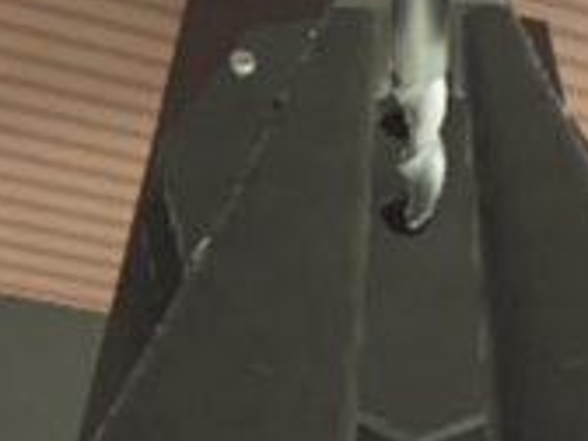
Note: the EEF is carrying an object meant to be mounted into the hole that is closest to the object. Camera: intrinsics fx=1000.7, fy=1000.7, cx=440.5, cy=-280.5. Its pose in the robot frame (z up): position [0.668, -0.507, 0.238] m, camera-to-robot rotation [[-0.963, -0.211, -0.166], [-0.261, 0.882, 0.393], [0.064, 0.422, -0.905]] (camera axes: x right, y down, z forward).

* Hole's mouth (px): (404, 213)
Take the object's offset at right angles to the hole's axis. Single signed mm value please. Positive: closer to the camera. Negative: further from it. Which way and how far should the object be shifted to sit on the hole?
1.5
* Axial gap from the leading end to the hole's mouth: 1.5 mm
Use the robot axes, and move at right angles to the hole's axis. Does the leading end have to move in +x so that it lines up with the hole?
Yes
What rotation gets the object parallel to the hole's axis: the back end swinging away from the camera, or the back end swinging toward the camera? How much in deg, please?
Away, 15°
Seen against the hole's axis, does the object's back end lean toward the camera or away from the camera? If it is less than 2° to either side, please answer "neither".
Toward
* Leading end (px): (420, 208)
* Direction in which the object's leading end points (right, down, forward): [-0.01, 0.81, 0.58]
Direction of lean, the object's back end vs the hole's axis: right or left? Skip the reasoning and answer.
Left
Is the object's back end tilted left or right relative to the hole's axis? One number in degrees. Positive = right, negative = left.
-11
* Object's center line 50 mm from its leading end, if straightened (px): (489, 21)
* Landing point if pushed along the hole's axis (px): (418, 213)
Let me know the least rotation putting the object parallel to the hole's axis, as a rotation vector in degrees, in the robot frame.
[11, 0, -15]
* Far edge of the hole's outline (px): (411, 194)
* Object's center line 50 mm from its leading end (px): (419, 56)
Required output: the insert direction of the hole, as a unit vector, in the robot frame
[0.00, 1.00, 0.00]
